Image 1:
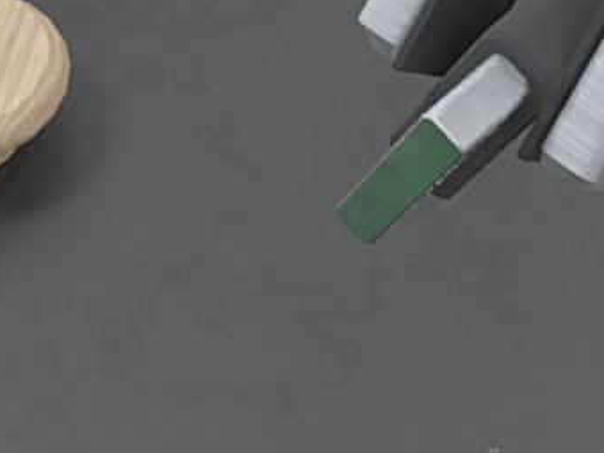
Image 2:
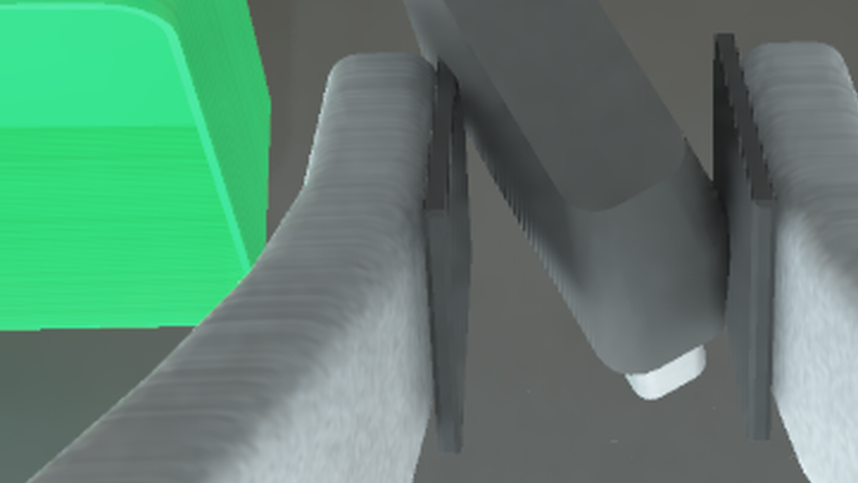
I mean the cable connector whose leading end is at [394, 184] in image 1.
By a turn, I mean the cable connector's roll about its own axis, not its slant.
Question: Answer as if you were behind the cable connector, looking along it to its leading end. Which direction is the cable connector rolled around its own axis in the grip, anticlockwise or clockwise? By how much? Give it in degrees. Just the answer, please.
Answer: Anticlockwise, 27 degrees
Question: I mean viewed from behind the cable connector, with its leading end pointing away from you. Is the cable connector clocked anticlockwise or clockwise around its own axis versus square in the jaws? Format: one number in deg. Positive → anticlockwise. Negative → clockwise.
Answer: 27
